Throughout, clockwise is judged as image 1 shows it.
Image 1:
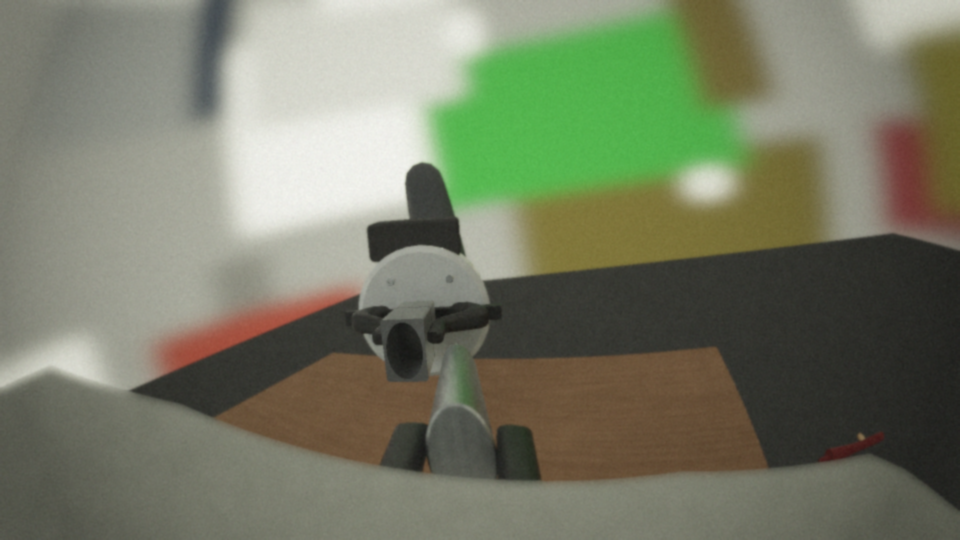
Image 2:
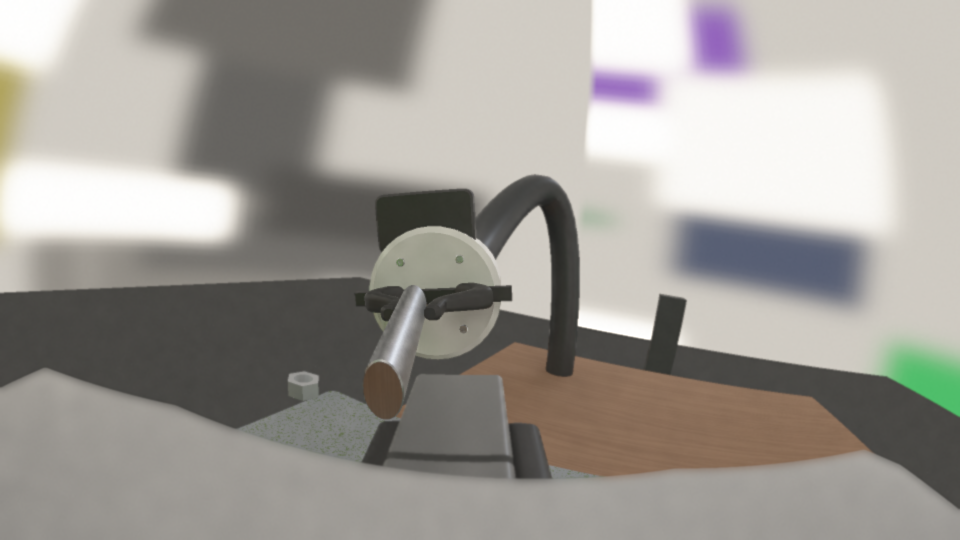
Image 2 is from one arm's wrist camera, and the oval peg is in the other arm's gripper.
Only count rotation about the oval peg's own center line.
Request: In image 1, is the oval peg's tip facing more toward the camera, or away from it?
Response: away
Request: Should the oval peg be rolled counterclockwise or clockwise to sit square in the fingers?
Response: clockwise
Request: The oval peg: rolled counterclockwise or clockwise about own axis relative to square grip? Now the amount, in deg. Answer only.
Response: 9.0° counterclockwise
